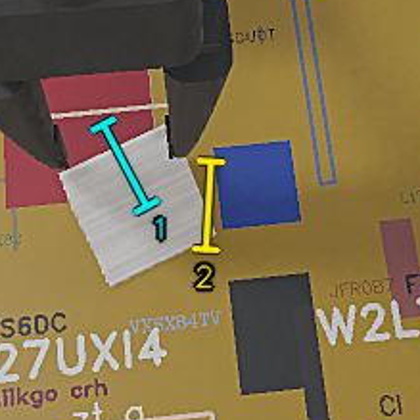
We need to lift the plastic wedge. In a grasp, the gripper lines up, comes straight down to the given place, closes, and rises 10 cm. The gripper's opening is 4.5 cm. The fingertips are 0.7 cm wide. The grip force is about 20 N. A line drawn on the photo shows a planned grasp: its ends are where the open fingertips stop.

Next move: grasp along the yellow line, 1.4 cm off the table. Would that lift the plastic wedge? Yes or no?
No
